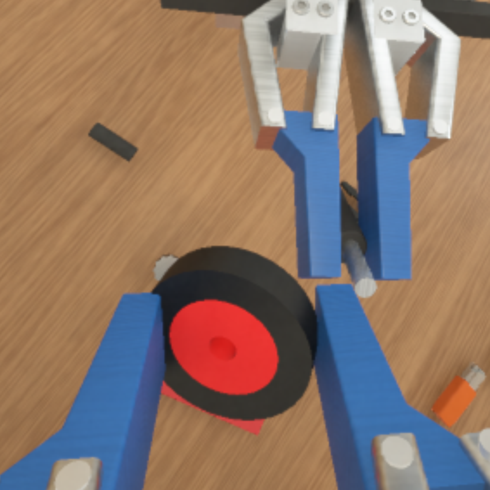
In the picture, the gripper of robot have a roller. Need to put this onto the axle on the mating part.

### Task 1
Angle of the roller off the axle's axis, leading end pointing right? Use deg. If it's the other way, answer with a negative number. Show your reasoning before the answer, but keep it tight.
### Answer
Leading end at (236, 317)
10 mm back along its center line: (222, 349)
If it were straight, that would be at (236, 348)
The difference has a component of 14.8 px left
At about 4.5 px/mm, that's 14.8 / 4.5 = 3.3 mm
Its back end leans asin(3.3 / 10) = 19° that way, so its leading end points right
=> +19
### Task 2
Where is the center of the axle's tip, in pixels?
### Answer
(365, 287)
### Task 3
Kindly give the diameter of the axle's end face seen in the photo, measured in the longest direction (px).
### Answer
22
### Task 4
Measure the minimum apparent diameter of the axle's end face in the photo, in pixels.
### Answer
19
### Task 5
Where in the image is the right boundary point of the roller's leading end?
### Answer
(318, 318)
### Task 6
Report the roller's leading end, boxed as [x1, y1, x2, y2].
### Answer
[159, 244, 319, 385]
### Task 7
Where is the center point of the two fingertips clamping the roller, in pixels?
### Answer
(239, 328)
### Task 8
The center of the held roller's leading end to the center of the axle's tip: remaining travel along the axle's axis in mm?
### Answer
6.8 mm
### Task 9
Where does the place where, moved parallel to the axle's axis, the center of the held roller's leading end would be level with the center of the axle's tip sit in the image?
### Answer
(236, 299)
